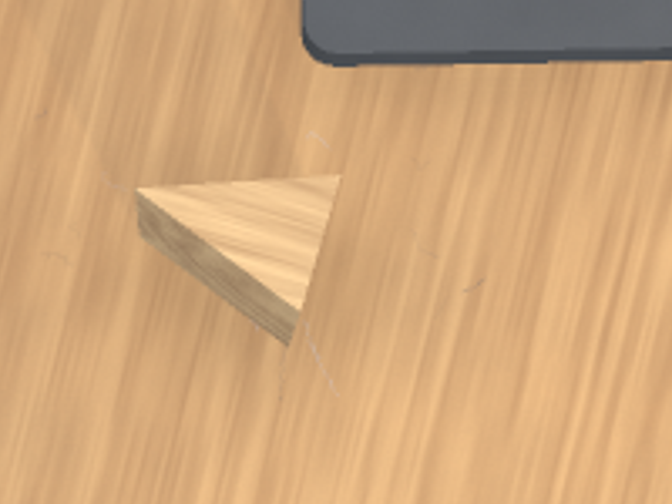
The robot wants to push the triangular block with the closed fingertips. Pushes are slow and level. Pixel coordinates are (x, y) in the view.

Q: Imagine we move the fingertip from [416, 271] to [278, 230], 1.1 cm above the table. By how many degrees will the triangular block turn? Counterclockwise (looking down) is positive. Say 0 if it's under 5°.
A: 48
